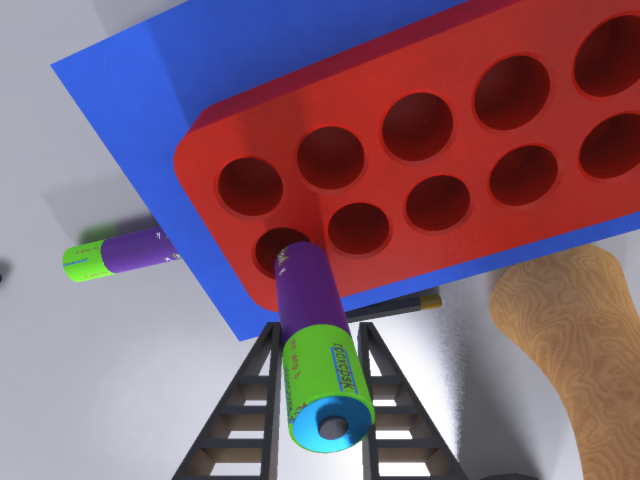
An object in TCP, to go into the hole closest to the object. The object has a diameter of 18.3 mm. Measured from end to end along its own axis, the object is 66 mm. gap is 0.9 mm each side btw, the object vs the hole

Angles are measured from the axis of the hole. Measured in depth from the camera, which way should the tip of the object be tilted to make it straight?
Toward the camera
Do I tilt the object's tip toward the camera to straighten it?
Yes.
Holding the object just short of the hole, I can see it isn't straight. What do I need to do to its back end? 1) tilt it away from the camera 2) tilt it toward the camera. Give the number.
1
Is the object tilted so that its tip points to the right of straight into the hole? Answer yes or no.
no
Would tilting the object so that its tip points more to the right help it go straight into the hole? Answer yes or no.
yes
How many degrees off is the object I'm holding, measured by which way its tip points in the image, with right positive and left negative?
-7°
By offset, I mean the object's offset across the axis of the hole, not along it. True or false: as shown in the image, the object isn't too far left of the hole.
True
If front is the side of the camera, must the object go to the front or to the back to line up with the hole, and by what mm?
To the front, 2.4 mm.
